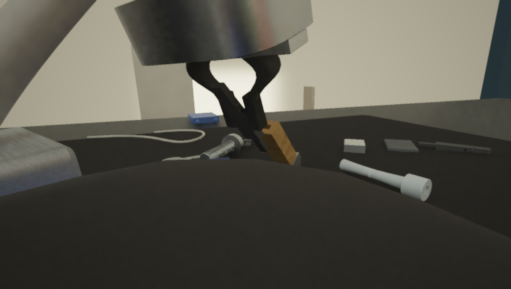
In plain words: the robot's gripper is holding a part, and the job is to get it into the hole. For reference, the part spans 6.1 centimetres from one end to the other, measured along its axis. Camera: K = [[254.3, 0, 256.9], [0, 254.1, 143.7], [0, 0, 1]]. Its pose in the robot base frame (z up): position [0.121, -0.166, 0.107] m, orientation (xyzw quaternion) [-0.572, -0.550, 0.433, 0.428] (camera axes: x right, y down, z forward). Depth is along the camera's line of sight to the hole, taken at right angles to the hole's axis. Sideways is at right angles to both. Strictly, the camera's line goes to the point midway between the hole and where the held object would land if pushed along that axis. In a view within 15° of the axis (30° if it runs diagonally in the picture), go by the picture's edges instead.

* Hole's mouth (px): [266, 126]
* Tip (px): [265, 150]
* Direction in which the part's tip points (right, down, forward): [0.44, 0.58, 0.68]
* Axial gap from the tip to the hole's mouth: 0.6 mm
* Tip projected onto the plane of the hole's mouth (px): [265, 150]
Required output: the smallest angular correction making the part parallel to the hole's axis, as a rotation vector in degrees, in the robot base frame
[-1, 1, 1]
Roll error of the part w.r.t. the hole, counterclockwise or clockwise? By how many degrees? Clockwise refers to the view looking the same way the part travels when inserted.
Hard to tell from this view: somewhere between 35° clockwise and 9° counterclockwise. A closer look or another angle would help.
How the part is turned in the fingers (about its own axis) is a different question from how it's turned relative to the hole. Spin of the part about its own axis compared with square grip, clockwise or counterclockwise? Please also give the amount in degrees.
Can't tell exactly from this view: somewhere between 14° clockwise and 31° counterclockwise. A closer look or another angle would help.
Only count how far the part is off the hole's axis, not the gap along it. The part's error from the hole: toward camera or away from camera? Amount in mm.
Toward camera, 19.6 mm.
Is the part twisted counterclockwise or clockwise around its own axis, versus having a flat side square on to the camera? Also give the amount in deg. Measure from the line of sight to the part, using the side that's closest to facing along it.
Can't tell exactly from this view: somewhere between 10° counterclockwise and 54° counterclockwise. A closer look or another angle would help.
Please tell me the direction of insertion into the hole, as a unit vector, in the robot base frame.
[-0.53, 0.41, -0.75]
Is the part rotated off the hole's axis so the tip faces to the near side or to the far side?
Near side
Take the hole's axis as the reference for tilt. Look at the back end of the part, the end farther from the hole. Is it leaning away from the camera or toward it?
Away
